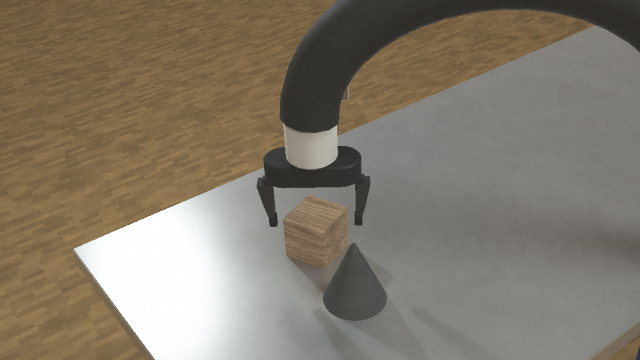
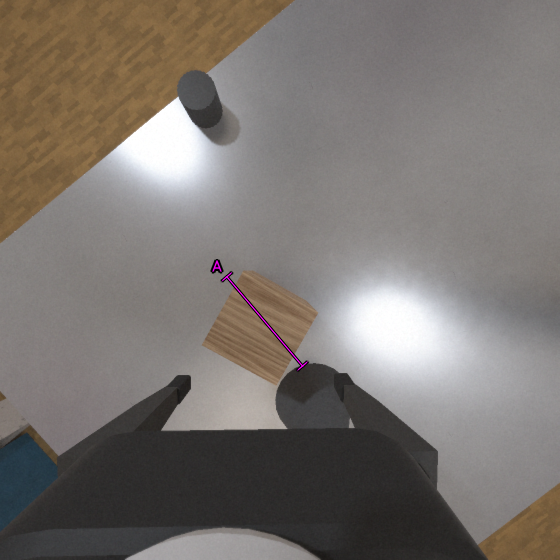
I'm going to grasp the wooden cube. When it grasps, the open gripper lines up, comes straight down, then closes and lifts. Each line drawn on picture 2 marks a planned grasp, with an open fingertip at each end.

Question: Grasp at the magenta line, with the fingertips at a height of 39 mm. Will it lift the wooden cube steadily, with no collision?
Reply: Yes

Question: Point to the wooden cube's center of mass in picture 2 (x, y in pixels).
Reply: (263, 318)
